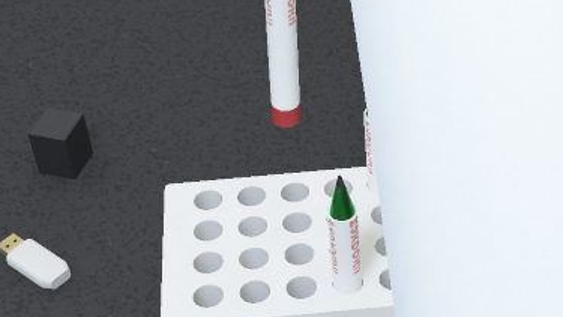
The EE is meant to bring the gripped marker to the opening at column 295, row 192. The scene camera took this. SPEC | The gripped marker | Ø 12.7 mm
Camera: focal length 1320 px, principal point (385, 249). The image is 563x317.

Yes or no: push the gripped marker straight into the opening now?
No. Swing the gripped marker's top 3° to the left, pivoting on its lower end. Shift the gripped marker 7 mm toward the viewer. Then slide it straight in.
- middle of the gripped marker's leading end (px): (286, 119)
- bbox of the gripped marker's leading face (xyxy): [274, 112, 298, 127]
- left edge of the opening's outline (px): (280, 193)
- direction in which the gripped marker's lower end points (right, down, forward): [-0.01, 0.69, 0.72]
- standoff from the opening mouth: 38 mm
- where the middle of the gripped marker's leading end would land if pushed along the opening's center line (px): (293, 181)
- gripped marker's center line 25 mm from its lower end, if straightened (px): (281, 75)
